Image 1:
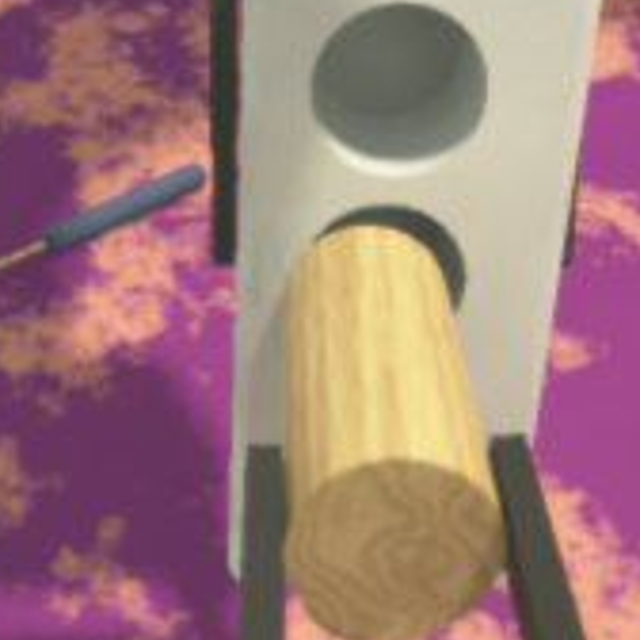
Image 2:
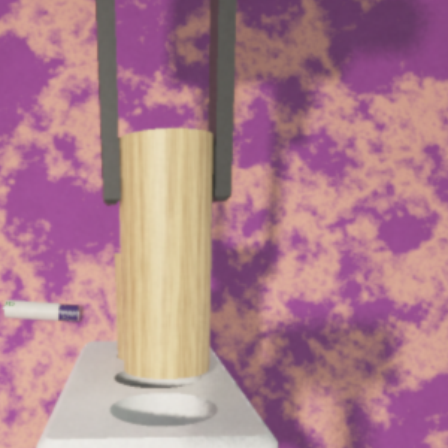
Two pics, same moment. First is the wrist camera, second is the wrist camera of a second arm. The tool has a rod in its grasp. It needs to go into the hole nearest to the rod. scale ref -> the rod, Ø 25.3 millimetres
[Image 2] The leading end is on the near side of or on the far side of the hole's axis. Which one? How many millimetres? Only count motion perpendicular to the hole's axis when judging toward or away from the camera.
Far side, 2.8 mm
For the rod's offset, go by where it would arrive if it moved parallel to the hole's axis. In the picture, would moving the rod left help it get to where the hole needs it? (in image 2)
Yes
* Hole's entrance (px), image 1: (382, 281)
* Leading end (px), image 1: (364, 301)
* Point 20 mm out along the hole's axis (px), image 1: (392, 343)
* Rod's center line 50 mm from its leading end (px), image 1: (387, 485)
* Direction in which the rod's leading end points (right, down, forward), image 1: [0.00, -0.48, 0.88]
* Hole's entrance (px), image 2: (157, 376)
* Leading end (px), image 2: (166, 368)
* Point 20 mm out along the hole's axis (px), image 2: (156, 308)
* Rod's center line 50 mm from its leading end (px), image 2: (165, 190)
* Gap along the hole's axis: 1.8 mm
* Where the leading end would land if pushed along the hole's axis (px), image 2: (166, 374)
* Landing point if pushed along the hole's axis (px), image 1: (363, 296)
